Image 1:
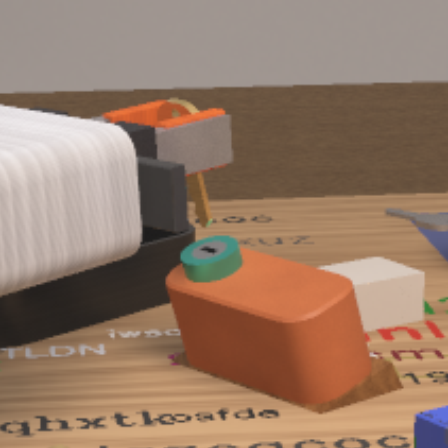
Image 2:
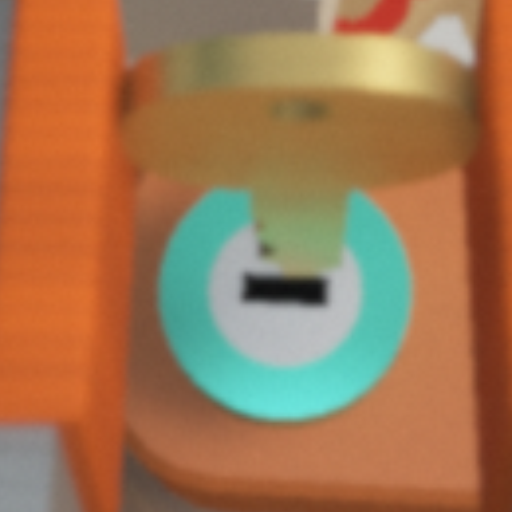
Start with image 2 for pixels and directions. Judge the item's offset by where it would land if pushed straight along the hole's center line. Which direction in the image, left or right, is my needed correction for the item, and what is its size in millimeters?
Left, 1.0 mm
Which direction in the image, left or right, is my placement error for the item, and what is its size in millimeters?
Right, 1.0 mm
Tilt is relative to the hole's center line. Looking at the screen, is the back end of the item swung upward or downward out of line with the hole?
upward
